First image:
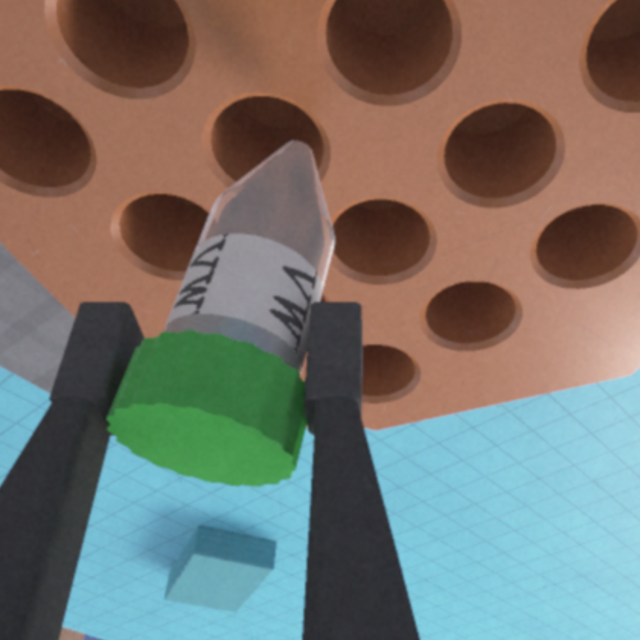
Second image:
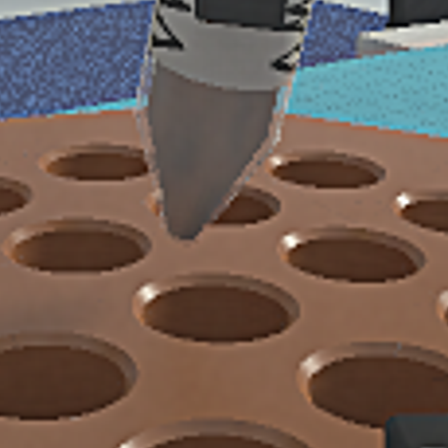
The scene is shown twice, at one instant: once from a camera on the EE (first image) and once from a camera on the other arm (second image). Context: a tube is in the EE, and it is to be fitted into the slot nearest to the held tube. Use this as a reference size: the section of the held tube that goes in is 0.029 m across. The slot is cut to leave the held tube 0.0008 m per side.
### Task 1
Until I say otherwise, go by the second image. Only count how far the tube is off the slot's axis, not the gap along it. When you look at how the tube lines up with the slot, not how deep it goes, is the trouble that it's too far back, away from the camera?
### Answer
Yes
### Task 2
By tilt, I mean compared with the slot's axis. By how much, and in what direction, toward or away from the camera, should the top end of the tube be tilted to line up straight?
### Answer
9° away from the camera
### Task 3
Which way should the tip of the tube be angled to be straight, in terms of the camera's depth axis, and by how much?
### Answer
Toward the camera, 9°
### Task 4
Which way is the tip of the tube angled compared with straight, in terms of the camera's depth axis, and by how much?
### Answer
Away from the camera, 9°
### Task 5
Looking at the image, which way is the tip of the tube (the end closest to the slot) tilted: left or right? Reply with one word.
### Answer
left
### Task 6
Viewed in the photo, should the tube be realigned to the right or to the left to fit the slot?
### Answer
Right
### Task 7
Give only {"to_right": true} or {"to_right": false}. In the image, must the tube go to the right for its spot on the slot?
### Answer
{"to_right": true}
